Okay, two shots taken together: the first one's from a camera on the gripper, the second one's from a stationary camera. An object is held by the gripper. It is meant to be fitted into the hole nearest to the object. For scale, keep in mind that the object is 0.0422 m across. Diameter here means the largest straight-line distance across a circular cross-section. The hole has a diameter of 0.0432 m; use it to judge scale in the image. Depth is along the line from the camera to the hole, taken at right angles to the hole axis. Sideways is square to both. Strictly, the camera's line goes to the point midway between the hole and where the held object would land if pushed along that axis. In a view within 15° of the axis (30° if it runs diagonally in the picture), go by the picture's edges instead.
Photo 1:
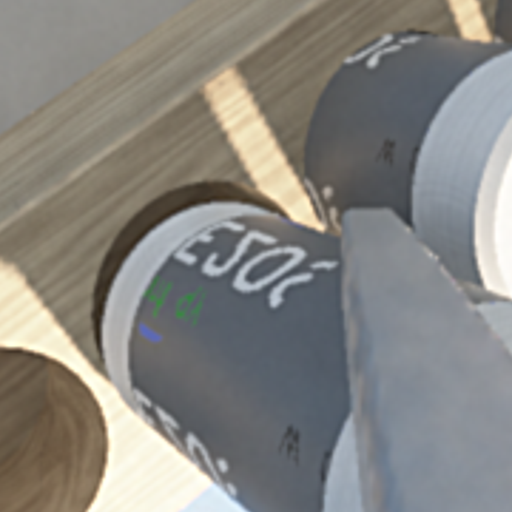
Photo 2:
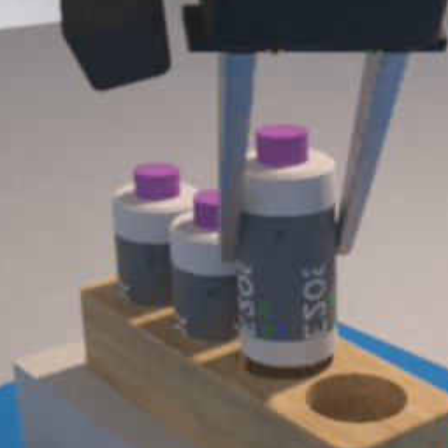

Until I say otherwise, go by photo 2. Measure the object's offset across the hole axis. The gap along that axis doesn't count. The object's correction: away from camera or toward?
Away from the camera.
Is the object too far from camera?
No
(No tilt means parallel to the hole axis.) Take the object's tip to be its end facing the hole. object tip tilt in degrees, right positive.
2
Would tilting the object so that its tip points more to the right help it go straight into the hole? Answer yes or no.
no
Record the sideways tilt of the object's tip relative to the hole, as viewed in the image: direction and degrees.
Right, 2°
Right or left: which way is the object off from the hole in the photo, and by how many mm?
Right, 2 mm
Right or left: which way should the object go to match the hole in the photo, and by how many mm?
Left, 2 mm
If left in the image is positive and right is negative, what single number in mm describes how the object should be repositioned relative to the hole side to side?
+2 mm
